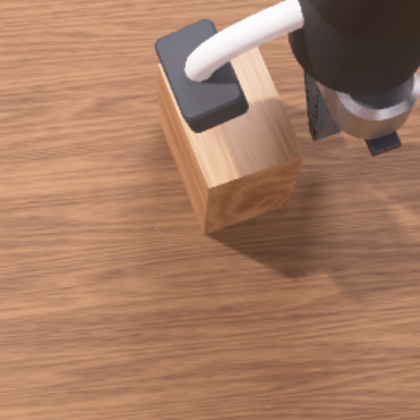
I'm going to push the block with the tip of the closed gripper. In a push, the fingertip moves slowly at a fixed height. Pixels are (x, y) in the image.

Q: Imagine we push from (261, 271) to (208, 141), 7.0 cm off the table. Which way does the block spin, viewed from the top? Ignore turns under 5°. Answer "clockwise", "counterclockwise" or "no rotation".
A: clockwise
